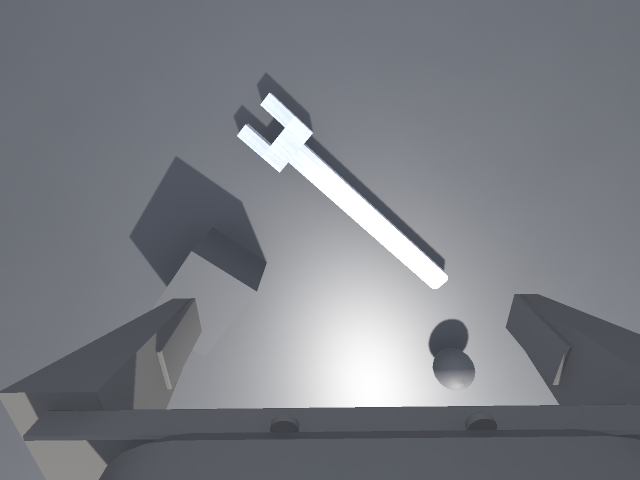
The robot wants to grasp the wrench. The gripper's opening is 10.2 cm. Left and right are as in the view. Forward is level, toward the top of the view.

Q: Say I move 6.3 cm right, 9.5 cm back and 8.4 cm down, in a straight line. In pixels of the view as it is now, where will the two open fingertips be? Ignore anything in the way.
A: (353, 354) and (501, 352)

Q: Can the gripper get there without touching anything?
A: Yes.
